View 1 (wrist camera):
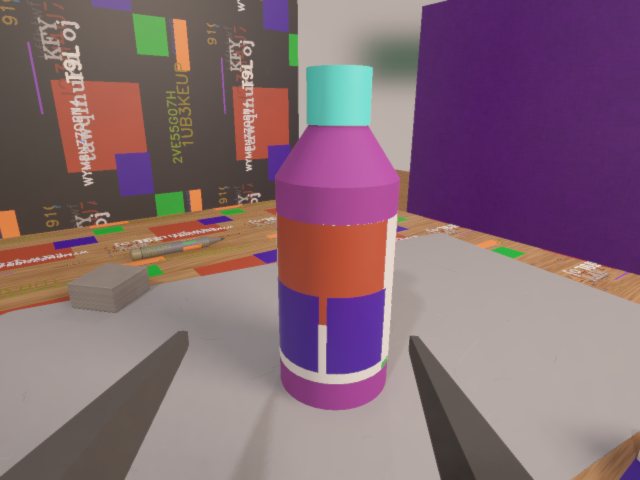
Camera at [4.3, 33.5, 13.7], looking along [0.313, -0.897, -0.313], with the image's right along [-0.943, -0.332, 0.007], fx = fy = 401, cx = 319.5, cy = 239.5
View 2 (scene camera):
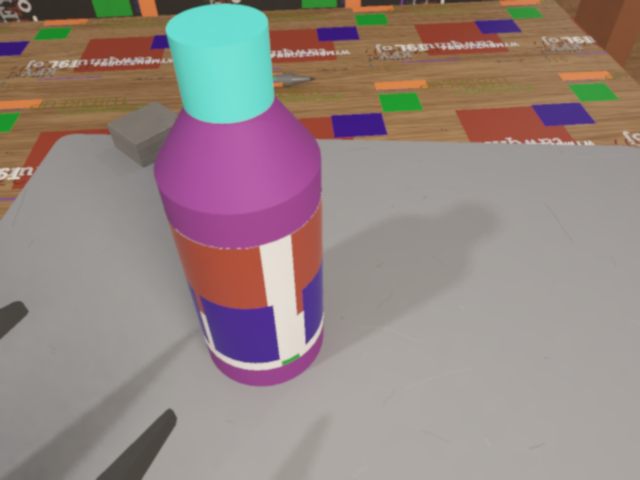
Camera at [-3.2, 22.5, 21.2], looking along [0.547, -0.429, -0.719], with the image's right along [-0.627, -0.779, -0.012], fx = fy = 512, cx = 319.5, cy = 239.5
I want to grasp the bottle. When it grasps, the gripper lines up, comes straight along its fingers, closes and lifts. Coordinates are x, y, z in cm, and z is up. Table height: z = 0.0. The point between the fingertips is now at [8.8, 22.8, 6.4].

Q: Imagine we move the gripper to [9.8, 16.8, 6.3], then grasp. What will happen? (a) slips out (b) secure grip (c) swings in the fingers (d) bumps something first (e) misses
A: b
